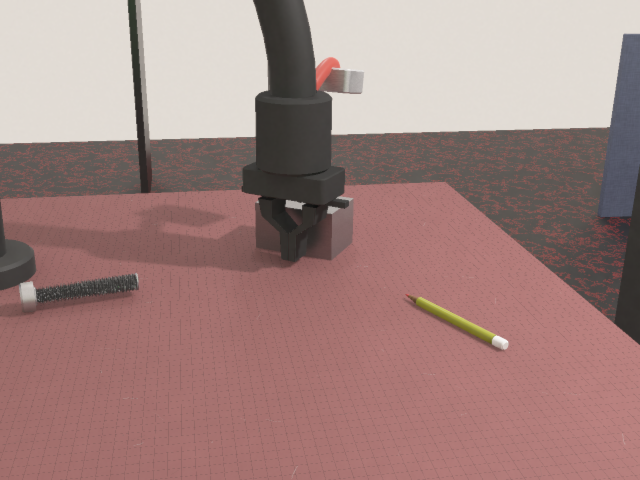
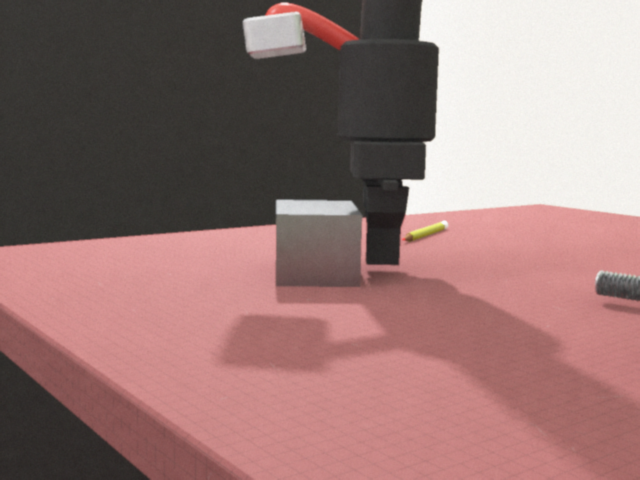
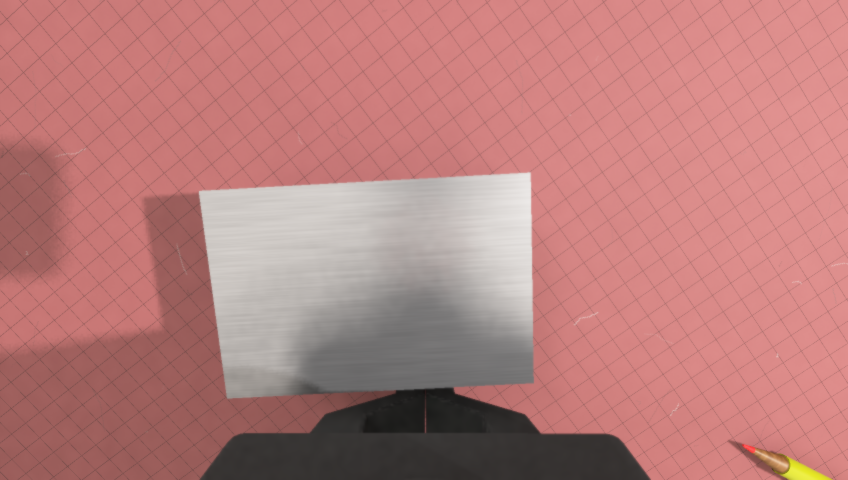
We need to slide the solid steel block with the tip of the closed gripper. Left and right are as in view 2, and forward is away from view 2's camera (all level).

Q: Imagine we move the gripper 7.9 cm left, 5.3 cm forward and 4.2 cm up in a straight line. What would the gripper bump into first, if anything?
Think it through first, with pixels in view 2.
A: Path of the gripper's tip: (382, 263) to (278, 195)
Height above the table: 0.6 cm to 4.8 cm
After 1.0 cm, a finger hits the solid steel block at (356, 208).
Answer: The solid steel block
